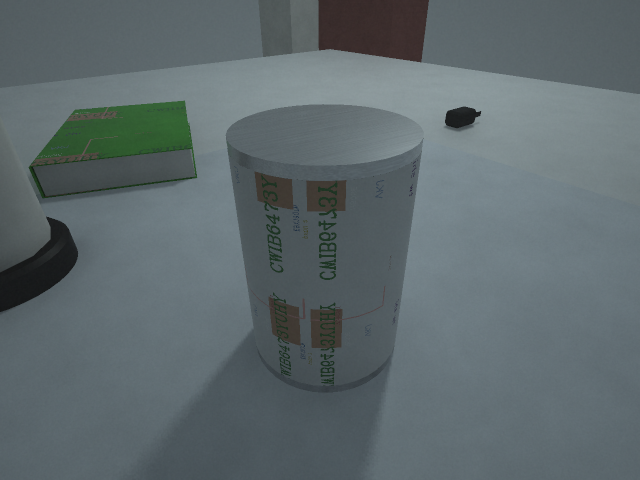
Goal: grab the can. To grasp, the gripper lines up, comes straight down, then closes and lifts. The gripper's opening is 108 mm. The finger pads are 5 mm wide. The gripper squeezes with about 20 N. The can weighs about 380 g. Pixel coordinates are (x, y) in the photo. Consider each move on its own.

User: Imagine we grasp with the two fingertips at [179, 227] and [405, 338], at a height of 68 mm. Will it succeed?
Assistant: No

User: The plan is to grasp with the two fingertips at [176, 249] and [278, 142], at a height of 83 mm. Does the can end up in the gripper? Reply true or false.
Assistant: false

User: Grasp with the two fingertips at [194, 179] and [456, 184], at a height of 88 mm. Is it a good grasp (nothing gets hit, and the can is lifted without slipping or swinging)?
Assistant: Yes
